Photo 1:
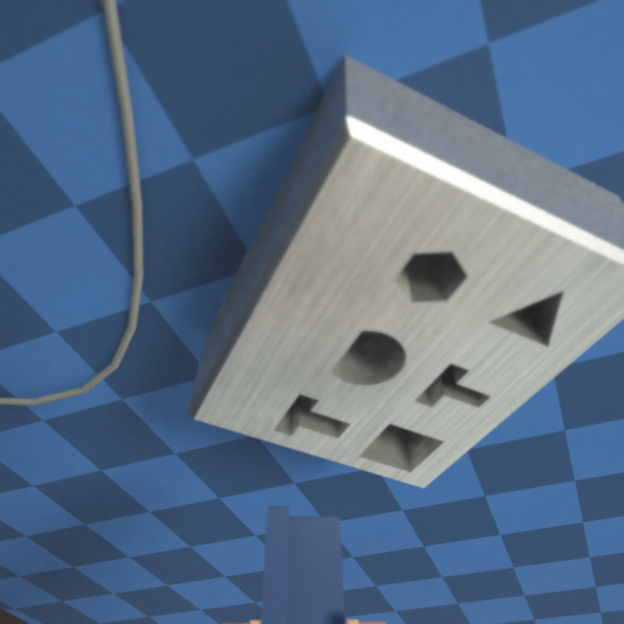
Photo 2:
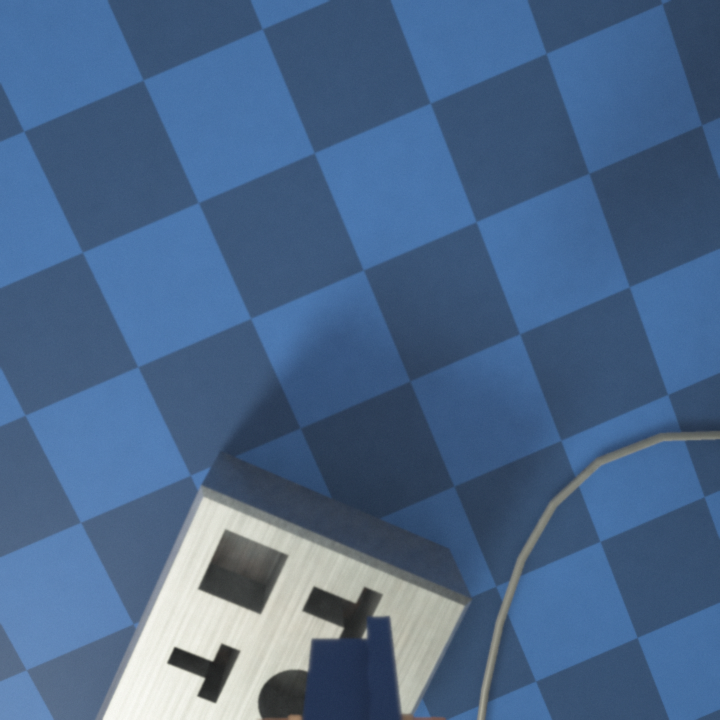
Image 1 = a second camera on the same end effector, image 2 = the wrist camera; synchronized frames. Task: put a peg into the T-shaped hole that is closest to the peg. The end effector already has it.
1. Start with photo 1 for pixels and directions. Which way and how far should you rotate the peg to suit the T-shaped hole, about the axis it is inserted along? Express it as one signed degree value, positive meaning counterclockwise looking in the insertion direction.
-25°
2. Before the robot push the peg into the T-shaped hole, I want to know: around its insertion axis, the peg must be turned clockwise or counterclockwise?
Clockwise
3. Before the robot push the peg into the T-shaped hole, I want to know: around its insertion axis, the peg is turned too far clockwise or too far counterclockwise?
Too far counterclockwise
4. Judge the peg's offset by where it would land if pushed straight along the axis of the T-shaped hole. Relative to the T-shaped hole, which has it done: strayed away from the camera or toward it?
away
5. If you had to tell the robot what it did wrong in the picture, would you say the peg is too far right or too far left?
I'd say it's too far left.
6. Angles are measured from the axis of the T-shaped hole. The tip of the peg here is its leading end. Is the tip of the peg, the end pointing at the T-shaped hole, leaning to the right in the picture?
No
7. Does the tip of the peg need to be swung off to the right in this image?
Yes.
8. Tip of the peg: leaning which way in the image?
Left
